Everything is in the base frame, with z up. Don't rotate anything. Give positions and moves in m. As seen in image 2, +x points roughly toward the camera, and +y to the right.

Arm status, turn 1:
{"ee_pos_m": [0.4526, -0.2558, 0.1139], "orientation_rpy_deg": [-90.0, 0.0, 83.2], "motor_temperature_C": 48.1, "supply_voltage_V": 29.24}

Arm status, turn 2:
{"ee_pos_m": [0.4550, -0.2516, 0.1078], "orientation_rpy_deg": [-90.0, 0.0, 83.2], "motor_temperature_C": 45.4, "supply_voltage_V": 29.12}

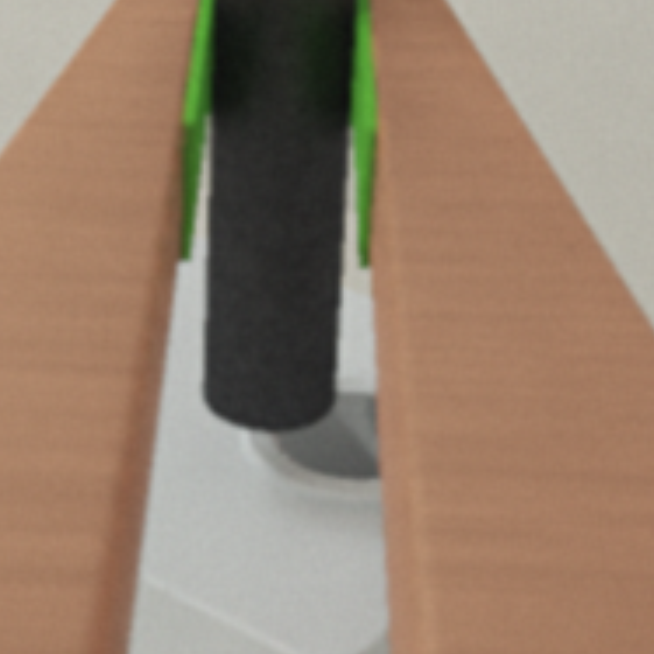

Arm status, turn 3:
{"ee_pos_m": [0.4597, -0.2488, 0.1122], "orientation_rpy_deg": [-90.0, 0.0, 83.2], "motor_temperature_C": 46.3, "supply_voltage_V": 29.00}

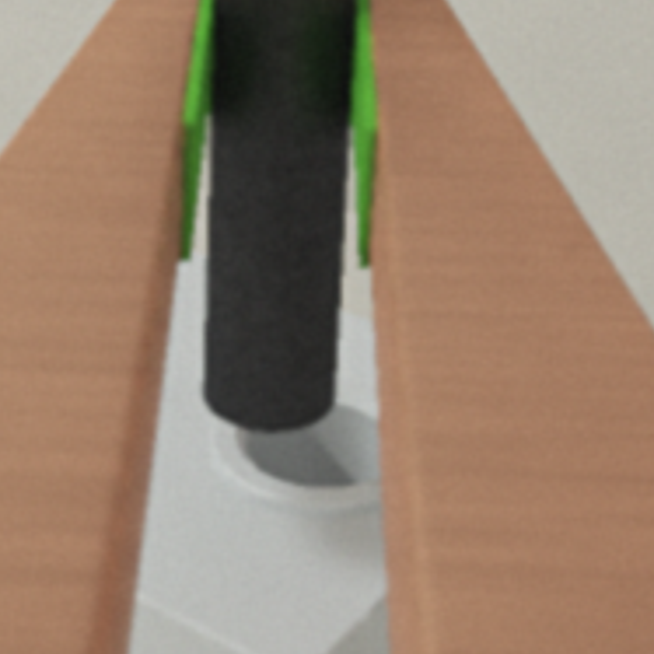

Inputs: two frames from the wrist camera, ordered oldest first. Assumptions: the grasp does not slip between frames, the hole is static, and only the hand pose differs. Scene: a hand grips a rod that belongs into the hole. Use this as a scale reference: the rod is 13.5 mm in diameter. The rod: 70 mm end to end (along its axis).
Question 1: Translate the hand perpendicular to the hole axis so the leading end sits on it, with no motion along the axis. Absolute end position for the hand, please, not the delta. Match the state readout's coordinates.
[0.4512, -0.2422, 0.1122]

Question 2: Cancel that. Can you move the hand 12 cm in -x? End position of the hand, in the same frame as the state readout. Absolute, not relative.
[0.3397, -0.2488, 0.1122]
